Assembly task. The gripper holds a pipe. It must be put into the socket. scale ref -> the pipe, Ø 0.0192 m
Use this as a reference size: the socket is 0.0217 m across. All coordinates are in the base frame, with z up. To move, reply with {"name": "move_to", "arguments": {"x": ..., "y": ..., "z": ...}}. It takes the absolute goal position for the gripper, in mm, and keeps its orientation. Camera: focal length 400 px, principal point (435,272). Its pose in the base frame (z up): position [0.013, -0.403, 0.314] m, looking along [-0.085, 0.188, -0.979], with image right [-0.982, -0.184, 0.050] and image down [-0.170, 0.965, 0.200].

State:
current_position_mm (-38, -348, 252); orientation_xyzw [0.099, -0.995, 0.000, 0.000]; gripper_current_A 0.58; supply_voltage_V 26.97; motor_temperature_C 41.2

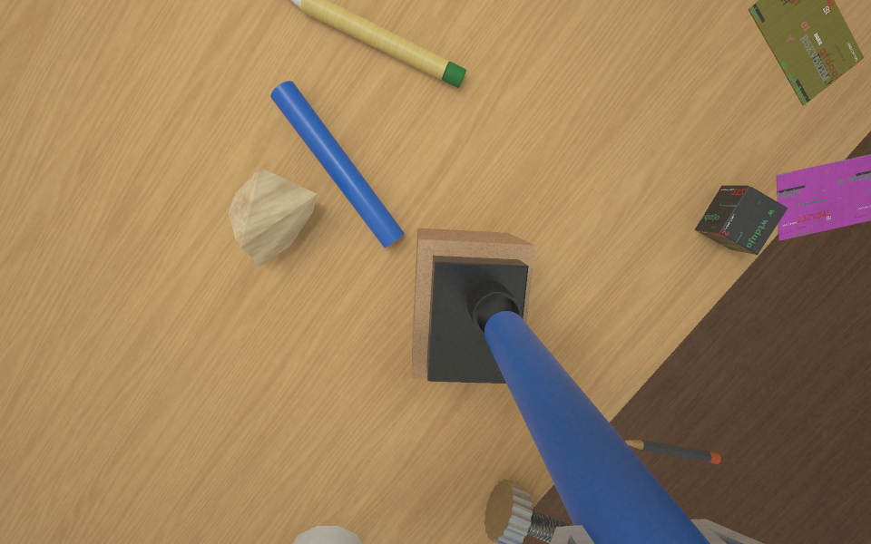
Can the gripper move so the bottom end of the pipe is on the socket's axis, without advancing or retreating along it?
{"name": "move_to", "arguments": {"x": -39, "y": -348, "z": 252}}
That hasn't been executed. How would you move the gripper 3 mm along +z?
{"name": "move_to", "arguments": {"x": -38, "y": -348, "z": 255}}
